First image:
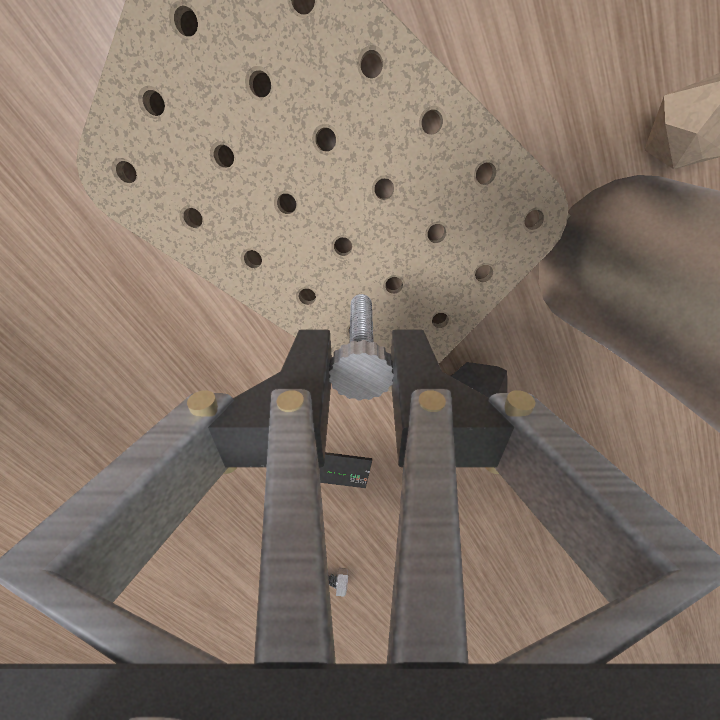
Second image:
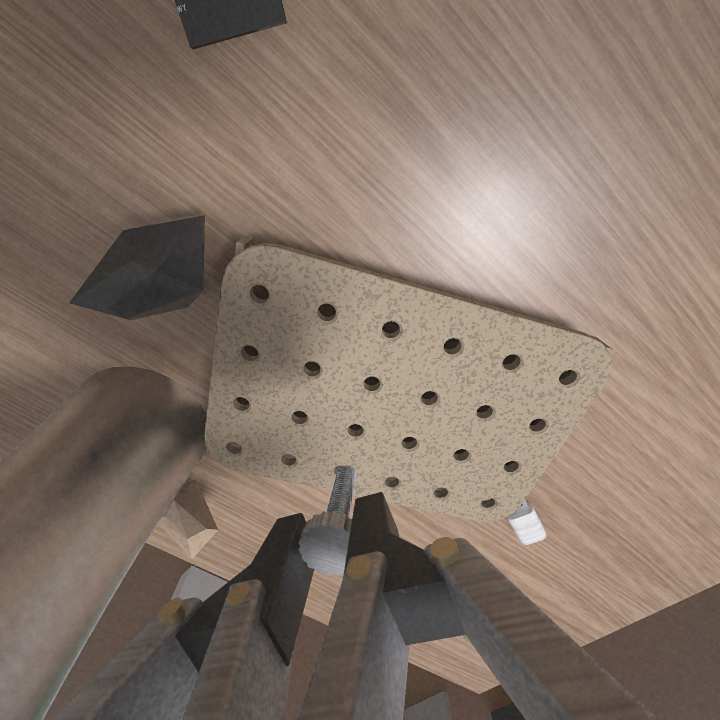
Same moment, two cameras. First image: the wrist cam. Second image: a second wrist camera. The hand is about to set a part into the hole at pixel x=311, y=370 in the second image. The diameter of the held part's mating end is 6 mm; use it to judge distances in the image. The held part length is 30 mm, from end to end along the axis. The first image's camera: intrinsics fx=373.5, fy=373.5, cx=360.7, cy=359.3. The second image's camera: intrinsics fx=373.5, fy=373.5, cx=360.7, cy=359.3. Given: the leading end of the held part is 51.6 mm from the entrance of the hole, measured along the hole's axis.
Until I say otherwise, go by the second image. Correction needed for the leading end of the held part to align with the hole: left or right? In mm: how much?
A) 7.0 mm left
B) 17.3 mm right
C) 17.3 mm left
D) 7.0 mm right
C
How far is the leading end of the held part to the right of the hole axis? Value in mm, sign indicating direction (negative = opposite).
17.3
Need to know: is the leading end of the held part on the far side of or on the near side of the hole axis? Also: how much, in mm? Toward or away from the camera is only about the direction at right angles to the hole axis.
far side, 3.8 mm
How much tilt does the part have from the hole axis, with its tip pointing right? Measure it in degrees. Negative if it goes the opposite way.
7
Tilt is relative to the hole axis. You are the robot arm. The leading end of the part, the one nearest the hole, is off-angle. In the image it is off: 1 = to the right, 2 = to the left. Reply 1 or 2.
1
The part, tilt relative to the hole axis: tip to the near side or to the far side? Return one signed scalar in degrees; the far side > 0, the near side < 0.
10
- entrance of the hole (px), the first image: x=394, y=286
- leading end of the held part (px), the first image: x=361, y=302
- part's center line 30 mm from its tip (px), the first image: x=361, y=377
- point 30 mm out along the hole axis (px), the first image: x=399, y=313
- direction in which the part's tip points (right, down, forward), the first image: [0.00, -0.66, 0.75]
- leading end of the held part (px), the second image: x=346, y=473
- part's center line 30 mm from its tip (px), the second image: x=329, y=550
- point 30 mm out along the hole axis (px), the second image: x=301, y=412
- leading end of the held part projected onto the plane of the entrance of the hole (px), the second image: x=351, y=383
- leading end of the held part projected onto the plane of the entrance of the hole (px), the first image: x=362, y=256
